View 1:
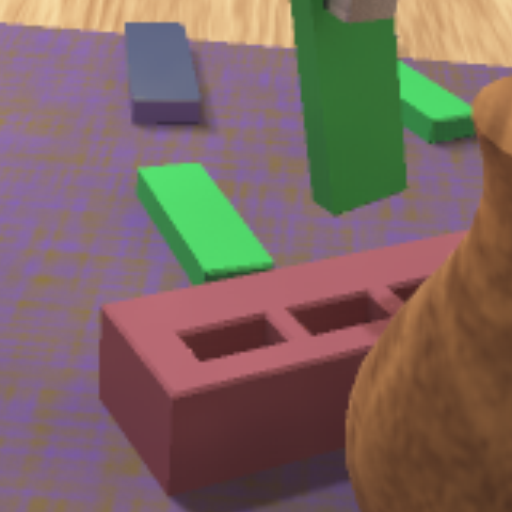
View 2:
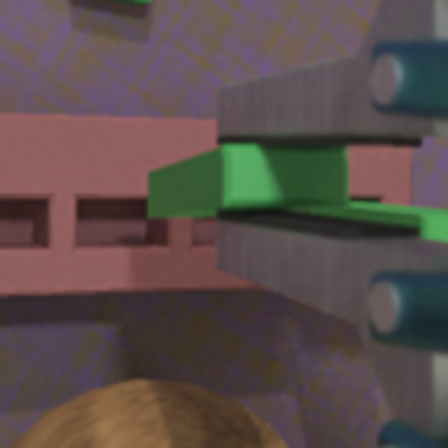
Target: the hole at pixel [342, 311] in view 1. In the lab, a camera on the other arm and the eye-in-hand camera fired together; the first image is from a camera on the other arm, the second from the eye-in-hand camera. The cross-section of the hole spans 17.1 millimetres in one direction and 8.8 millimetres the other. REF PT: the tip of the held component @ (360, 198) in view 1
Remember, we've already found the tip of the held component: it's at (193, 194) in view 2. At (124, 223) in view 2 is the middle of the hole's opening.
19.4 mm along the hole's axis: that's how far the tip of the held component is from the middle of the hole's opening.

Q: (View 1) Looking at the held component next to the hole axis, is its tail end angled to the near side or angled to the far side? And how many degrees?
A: 1° to the near side
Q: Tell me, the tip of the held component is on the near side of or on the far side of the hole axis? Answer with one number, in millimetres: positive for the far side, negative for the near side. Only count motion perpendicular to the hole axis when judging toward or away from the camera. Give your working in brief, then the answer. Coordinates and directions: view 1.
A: View 1: tip at (360, 198), hole at (342, 311)
View 2: tip at (193, 194), hole at (124, 223)
Let g be the gap along the axis, d the offset away from view 1's camera, and s the offset to the right in view 1
s ≈ 1.0 mm
In view 1 it looks 20.6 mm out along the axis: 0.86 g + 0.52 d = 20.6
In view 2 it looks -6.8 mm across the axis (down is positive): -0.92 d + 0.39 s = -6.8
Solving: g = 19.2 mm, d = 7.8 mm
So: +7.8
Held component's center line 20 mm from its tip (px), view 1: (350, 96)
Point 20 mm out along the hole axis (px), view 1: (352, 214)
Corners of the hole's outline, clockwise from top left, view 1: (289, 308), (369, 291), (394, 314), (313, 333)
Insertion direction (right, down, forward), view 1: [-0.07, 0.88, 0.47]
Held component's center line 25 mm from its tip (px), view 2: (232, 186)
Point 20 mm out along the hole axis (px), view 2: (164, 231)
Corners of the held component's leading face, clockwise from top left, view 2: (151, 177), (235, 176), (235, 211), (151, 212)
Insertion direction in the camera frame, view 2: [-0.37, 0.01, 0.93]
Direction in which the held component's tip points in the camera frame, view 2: [-0.21, 0.10, 0.97]
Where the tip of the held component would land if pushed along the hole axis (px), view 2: (153, 190)
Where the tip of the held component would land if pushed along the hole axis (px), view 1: (349, 290)
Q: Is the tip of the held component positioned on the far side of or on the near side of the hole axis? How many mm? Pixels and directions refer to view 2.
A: 4.3 mm to the far side
